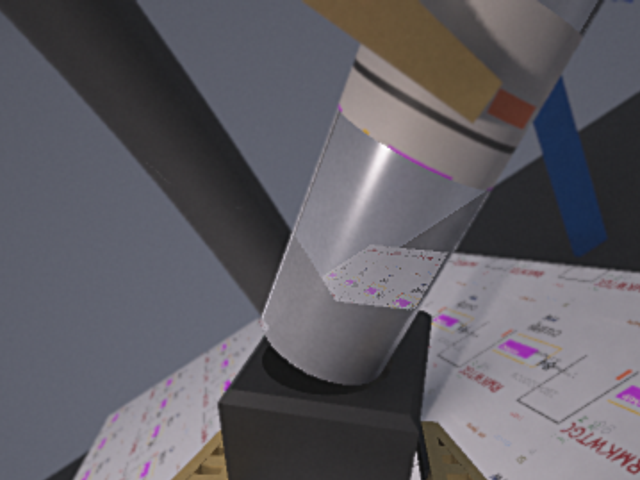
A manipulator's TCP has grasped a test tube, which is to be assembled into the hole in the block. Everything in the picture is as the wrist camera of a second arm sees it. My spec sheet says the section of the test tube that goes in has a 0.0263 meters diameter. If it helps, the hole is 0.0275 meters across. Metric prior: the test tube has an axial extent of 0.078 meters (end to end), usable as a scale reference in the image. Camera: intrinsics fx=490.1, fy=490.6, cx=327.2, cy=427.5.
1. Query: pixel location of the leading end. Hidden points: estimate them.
(322, 343)

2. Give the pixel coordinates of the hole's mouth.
(327, 358)

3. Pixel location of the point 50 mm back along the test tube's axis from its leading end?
(458, 59)

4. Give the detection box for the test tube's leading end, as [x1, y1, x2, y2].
[266, 308, 375, 383]

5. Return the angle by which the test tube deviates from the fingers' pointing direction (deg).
80.6°

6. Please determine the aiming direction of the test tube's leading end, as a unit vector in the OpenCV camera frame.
[-0.38, 0.68, 0.63]

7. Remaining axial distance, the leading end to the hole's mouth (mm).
5 mm

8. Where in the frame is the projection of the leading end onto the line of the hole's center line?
(327, 339)

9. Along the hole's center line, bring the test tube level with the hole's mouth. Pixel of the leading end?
(322, 363)

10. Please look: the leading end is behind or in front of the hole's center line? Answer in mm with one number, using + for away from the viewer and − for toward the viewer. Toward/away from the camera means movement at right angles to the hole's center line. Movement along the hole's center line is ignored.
-2

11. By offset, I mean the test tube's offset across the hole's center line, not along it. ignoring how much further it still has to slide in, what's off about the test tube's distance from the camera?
it's too close

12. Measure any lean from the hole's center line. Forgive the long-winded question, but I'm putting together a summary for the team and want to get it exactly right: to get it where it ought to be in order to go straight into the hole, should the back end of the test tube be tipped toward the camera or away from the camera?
Away

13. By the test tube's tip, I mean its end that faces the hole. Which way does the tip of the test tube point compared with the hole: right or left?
Left

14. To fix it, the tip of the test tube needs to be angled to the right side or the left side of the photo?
It needs to be angled to the right side.

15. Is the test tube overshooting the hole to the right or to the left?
left

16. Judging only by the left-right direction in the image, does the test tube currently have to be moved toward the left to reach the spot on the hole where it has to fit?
No
